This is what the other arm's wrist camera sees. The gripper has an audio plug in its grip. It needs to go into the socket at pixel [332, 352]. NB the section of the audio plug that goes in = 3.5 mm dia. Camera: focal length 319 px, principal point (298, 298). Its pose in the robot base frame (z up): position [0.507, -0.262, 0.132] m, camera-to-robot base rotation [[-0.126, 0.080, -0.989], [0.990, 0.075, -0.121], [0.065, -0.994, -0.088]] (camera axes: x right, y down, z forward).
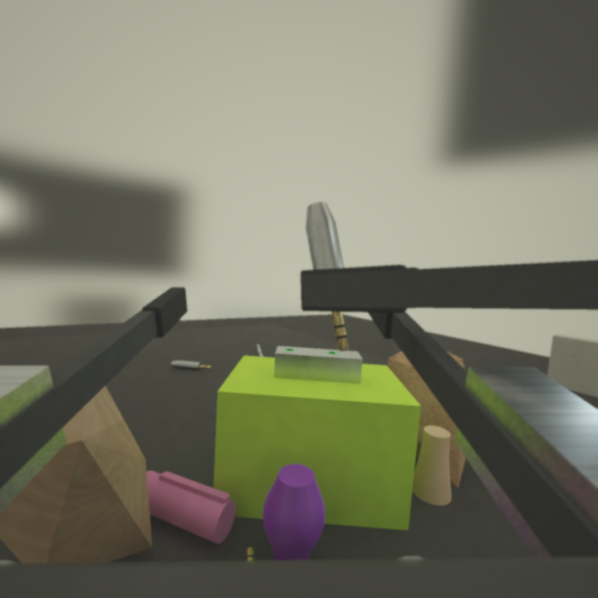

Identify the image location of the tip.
(343, 350)

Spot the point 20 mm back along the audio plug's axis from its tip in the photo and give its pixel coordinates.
(332, 291)

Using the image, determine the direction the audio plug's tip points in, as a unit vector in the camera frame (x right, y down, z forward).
[0.18, 0.98, -0.05]

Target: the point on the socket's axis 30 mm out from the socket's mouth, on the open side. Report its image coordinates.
(335, 304)

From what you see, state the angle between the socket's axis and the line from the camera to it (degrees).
76

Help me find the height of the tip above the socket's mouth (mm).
23.5

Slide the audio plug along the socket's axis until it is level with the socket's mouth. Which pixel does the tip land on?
(338, 418)

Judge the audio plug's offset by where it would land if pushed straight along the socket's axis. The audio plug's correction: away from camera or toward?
Away from the camera.

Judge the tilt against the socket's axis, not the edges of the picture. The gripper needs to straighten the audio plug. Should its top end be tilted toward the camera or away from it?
toward

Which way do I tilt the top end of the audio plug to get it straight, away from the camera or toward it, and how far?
Toward the camera, 6 degrees

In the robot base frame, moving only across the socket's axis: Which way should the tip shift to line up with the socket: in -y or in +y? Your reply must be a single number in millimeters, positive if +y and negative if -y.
-4.3

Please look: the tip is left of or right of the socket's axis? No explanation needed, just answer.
Right

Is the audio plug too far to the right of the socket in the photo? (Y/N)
Y

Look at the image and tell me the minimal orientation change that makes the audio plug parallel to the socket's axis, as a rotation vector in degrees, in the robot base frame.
[-15, 6, 0]

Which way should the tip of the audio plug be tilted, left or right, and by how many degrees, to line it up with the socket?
Left, 15 degrees

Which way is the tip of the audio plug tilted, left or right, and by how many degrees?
Right, 15 degrees

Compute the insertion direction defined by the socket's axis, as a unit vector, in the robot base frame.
[0.00, 0.00, -1.00]

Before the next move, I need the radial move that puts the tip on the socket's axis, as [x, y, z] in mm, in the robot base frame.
[-88.6, -4.3, 0.0]
